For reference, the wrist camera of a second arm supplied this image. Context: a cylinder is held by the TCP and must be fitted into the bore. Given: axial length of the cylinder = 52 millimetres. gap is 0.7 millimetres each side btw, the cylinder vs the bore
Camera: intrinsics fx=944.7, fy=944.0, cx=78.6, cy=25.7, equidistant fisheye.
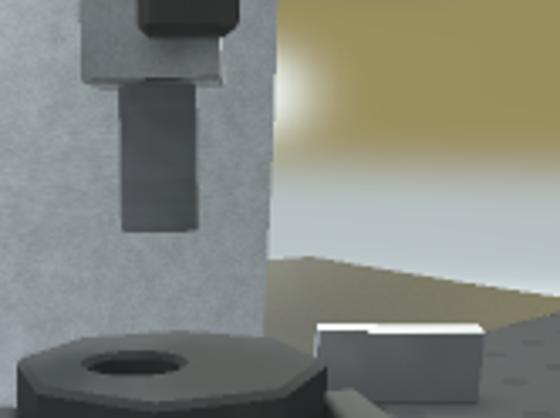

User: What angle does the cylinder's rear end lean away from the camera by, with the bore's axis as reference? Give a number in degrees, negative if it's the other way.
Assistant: 1
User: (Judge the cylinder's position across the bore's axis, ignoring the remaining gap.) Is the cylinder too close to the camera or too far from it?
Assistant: Too far
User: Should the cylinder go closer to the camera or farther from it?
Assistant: Closer
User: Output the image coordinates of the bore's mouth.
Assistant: (134, 362)
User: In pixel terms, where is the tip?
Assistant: (159, 229)
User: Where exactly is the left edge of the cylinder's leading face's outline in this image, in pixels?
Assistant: (120, 230)
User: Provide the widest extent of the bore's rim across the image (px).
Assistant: 95 px
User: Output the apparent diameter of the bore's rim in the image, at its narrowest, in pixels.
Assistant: 22 px
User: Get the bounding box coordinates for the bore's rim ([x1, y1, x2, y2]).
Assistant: [87, 352, 181, 374]
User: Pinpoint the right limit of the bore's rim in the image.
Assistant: (181, 362)
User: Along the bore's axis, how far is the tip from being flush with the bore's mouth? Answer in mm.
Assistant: 22.1 mm
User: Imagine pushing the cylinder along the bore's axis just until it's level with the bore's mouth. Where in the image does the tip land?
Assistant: (160, 337)
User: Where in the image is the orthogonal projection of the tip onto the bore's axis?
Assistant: (133, 242)
